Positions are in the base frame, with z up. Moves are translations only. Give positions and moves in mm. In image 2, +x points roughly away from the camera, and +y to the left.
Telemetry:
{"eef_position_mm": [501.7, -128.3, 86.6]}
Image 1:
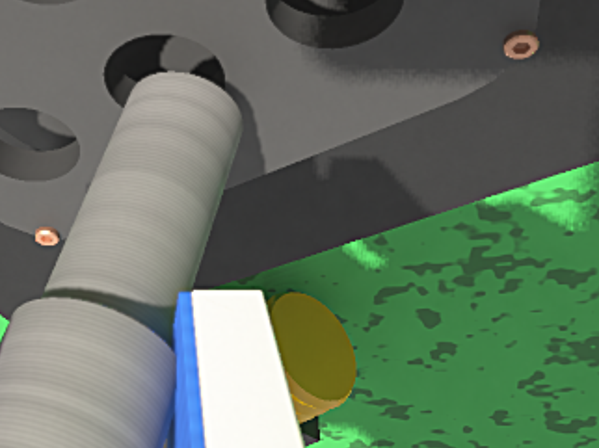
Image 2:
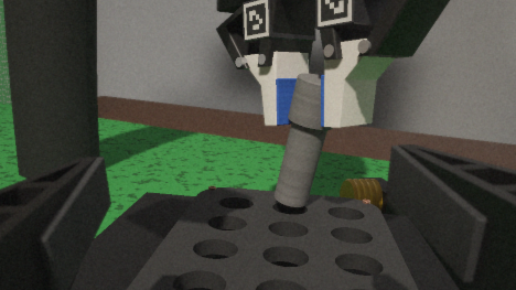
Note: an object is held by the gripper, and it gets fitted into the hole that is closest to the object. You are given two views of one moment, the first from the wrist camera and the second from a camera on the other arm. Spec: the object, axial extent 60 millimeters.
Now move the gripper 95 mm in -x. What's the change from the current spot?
[-95.0, 0.0, 0.0]
